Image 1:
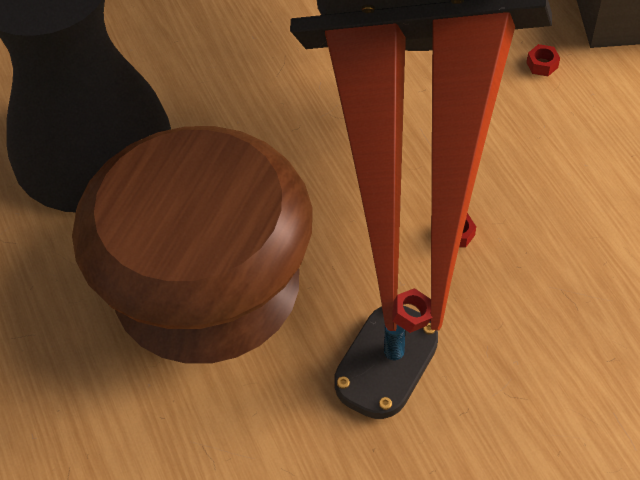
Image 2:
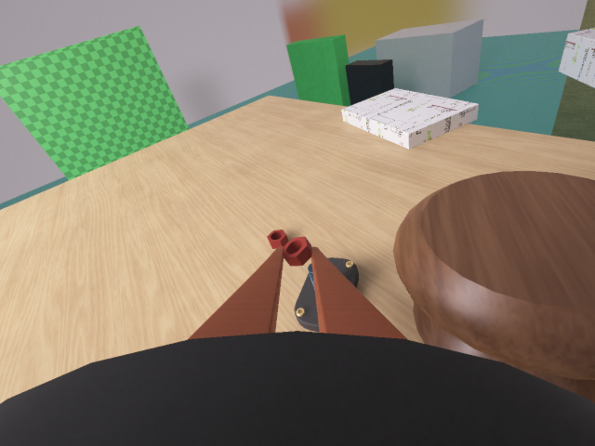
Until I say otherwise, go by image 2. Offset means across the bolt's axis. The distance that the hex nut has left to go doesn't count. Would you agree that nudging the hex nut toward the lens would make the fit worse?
No

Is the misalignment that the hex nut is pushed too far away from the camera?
Yes

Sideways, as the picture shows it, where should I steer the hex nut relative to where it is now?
Further right

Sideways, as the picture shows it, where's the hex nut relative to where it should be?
Too far left

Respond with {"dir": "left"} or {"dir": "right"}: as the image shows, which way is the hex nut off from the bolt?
{"dir": "left"}

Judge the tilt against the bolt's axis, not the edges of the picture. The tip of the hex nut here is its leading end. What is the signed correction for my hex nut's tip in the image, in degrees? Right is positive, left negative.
-15°
